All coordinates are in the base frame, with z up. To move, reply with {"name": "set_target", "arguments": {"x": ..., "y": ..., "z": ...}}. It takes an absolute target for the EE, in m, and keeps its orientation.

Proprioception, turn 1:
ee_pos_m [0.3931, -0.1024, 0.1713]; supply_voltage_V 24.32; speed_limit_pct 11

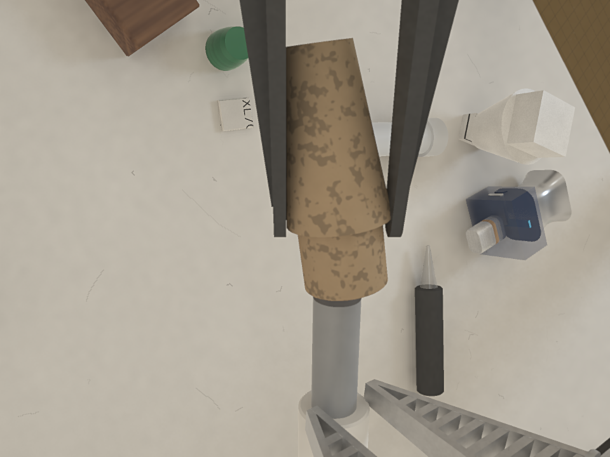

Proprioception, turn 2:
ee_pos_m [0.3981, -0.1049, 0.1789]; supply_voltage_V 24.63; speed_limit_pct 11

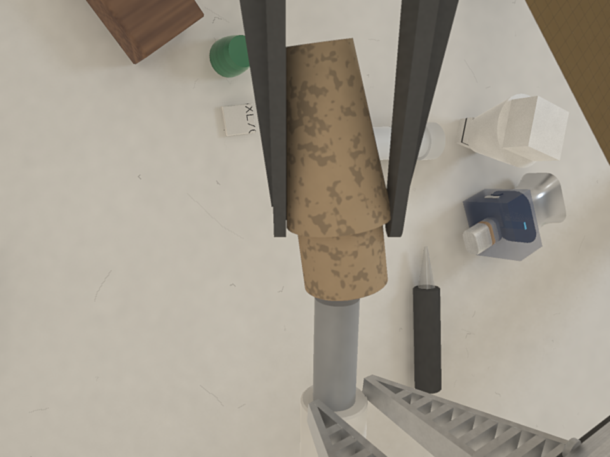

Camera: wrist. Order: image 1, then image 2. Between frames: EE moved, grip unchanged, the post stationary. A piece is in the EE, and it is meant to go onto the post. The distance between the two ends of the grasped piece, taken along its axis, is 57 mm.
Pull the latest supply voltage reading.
24.63 V
